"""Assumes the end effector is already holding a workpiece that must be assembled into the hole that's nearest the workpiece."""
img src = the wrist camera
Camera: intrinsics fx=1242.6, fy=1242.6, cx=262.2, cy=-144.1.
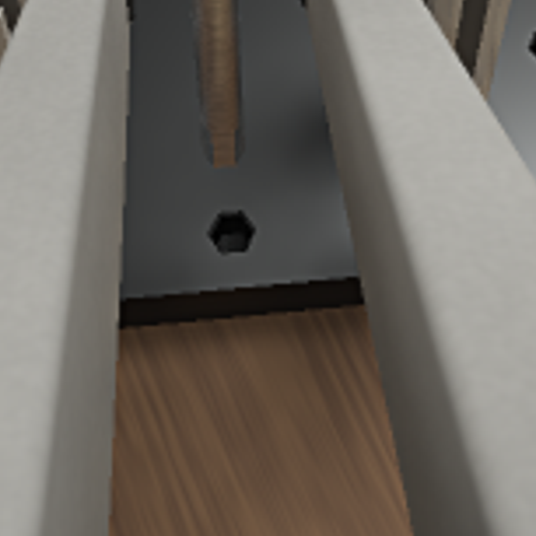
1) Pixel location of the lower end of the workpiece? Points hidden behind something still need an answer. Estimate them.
(224, 152)
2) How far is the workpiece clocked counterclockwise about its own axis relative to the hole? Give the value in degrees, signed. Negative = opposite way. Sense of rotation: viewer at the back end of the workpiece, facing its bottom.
0
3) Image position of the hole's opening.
(231, 232)
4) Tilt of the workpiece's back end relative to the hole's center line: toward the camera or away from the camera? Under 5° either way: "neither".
away
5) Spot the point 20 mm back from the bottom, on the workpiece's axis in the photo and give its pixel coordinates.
(219, 75)
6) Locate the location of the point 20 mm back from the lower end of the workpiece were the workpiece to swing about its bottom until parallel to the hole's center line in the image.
(218, 89)
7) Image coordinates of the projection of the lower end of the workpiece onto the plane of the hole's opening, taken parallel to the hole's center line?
(231, 238)
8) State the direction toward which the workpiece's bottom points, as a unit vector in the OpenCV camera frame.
[0.02, 0.75, 0.66]
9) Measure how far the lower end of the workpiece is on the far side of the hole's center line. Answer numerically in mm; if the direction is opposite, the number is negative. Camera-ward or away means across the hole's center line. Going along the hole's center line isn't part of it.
-1.1
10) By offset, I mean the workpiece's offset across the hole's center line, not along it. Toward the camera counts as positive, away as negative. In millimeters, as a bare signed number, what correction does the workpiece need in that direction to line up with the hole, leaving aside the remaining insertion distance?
-1.1
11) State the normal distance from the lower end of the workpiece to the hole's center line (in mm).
1.1 mm
